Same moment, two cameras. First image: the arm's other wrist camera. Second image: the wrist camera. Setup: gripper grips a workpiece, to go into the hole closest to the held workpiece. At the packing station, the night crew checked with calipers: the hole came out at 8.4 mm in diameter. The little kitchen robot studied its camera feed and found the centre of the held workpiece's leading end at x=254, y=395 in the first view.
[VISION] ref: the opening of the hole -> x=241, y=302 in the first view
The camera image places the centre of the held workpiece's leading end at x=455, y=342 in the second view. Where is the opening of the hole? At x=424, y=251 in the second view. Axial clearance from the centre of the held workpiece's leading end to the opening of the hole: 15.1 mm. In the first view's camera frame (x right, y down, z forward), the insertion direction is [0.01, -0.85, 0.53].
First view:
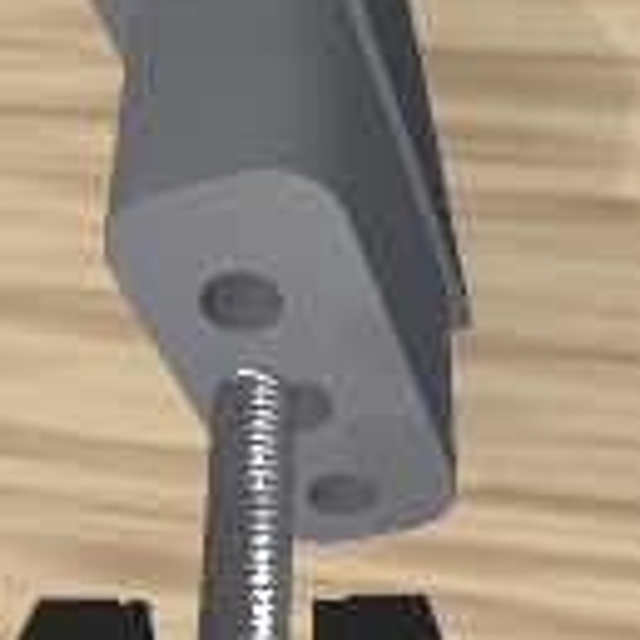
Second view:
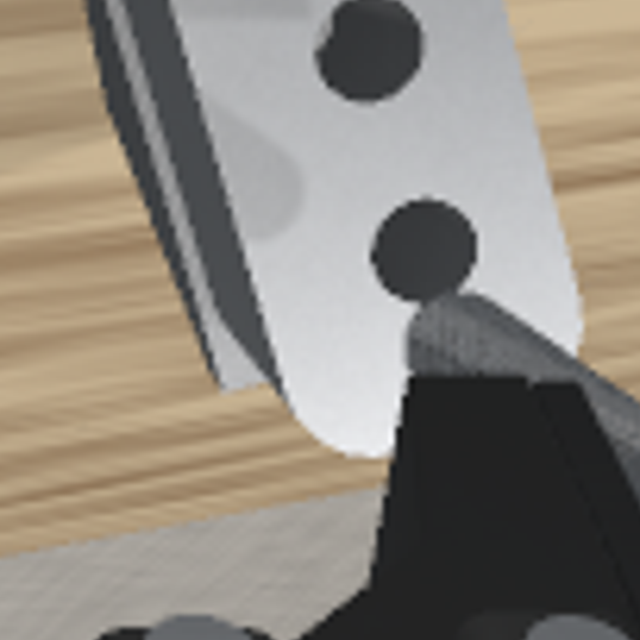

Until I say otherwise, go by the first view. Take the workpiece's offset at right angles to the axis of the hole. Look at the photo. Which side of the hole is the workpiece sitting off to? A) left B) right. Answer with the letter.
B

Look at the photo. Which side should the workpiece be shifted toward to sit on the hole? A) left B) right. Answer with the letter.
A

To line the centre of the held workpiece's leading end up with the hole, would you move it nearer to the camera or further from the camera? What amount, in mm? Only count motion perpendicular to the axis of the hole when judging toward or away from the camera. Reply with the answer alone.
further, 4 mm
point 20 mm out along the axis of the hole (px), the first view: x=233, y=461
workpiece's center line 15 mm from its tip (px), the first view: x=248, y=528
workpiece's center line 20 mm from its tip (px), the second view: x=558, y=424
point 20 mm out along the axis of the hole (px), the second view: x=510, y=310
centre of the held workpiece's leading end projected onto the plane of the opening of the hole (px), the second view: x=396, y=294
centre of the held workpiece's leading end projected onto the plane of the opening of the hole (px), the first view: x=259, y=277

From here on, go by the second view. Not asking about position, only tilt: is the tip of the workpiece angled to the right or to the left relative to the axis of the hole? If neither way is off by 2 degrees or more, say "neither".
neither

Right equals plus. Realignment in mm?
2 mm
